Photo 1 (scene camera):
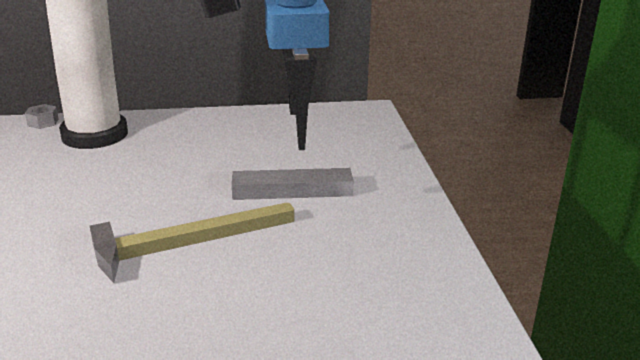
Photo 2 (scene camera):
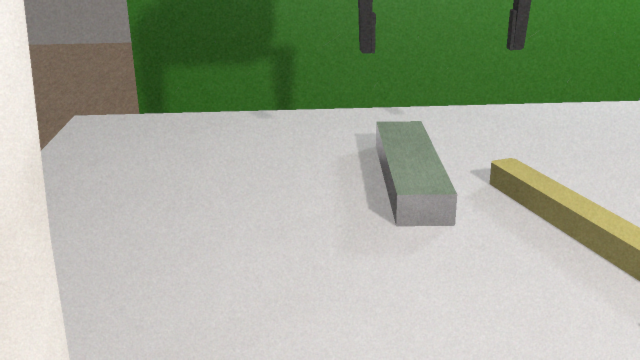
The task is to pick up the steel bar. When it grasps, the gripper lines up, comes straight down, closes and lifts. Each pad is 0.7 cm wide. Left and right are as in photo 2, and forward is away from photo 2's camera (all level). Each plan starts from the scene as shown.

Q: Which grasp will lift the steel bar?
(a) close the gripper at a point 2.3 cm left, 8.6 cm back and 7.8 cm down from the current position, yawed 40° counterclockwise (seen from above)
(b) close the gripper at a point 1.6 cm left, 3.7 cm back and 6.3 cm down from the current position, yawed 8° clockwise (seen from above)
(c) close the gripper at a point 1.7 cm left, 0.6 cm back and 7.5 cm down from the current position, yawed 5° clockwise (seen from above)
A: (c)

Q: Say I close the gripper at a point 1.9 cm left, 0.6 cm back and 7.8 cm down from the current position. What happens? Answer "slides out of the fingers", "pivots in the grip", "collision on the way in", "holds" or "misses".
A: holds
